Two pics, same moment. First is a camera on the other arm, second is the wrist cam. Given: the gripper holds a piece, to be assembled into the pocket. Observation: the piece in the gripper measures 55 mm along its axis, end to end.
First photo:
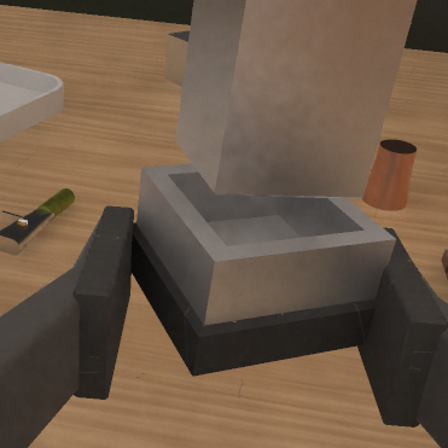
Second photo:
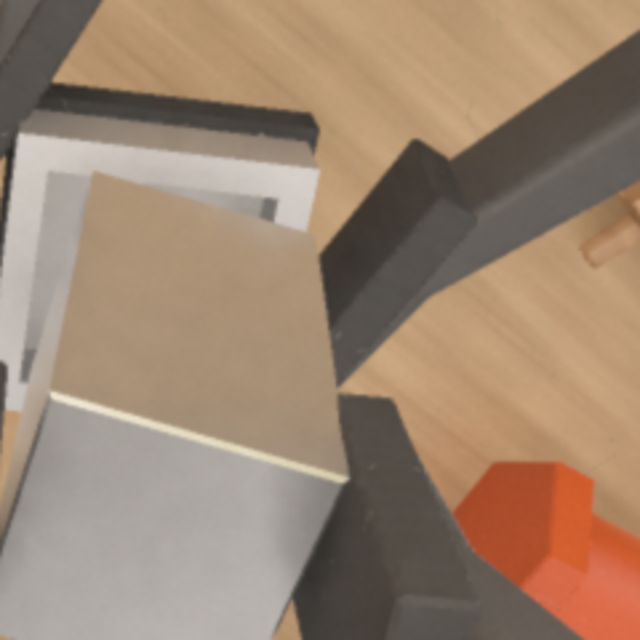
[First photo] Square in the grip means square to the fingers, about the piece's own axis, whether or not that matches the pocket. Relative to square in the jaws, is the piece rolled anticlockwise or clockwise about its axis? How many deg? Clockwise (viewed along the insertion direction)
Clockwise, 10°
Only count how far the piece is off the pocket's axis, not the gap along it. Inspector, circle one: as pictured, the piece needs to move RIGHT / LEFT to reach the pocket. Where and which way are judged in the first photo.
Right
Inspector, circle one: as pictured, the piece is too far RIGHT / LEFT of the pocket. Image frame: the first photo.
Left
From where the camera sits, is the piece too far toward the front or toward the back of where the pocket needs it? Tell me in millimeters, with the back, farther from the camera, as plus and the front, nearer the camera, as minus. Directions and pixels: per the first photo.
-3 mm
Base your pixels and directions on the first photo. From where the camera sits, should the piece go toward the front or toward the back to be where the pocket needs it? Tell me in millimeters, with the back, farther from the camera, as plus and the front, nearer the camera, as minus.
+3 mm
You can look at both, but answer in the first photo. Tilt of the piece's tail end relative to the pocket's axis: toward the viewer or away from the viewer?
Away
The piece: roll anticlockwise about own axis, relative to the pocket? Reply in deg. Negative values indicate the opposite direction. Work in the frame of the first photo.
-9
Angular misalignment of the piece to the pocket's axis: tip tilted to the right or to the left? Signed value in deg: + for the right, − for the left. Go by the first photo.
0
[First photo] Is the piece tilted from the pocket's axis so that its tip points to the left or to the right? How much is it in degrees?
0°
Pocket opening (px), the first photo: (261, 201)
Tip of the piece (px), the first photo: (262, 169)
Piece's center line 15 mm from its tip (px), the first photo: (279, 86)
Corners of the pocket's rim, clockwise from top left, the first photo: (167, 174), (289, 165), (364, 230), (226, 246)
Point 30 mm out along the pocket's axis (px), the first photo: (293, 39)
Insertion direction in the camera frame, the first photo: [-0.09, 0.83, 0.55]
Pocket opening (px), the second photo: (143, 294)
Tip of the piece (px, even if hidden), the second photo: (167, 302)
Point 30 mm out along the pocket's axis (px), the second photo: (151, 389)
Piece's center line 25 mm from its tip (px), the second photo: (161, 400)
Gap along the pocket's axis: 8 mm
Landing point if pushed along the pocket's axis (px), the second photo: (165, 281)
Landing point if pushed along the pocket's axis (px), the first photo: (255, 207)
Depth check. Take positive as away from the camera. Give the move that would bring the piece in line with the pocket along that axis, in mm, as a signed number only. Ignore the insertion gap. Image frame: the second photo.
+1
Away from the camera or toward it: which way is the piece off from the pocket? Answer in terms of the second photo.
toward
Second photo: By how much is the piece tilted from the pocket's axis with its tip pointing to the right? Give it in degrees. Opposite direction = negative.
4
